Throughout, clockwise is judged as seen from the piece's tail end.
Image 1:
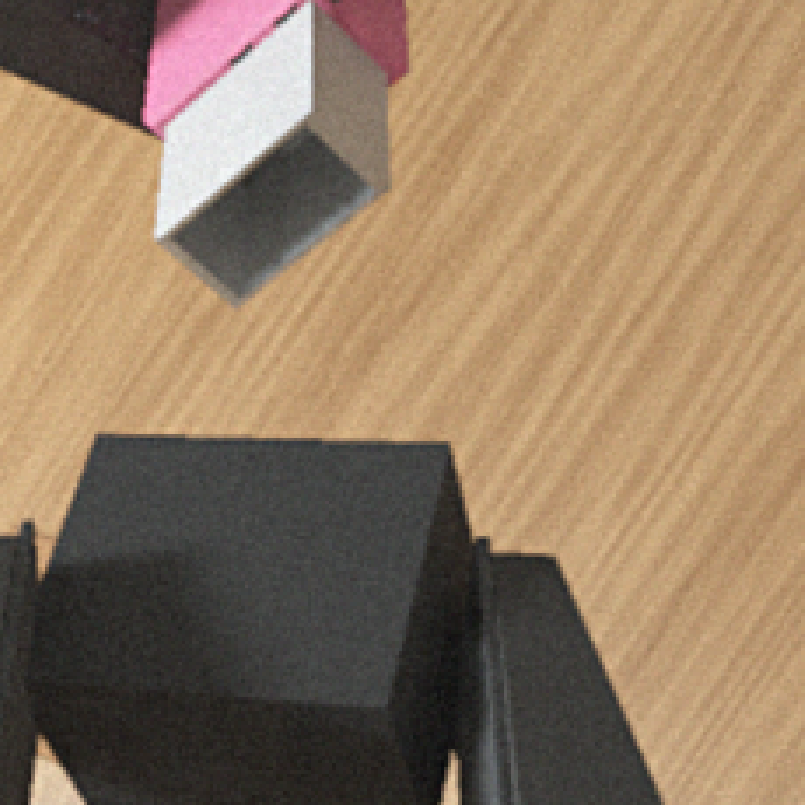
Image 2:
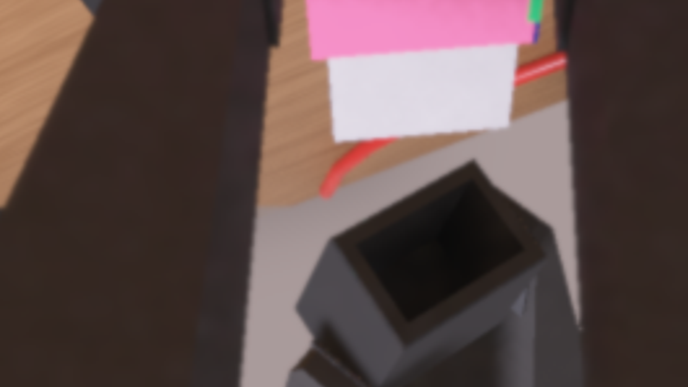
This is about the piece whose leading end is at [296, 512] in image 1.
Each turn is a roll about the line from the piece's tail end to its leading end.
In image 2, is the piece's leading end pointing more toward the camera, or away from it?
toward
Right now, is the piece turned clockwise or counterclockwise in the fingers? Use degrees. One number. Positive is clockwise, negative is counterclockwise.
-16
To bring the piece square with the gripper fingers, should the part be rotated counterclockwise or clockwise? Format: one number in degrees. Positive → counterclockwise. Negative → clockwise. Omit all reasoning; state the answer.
-16
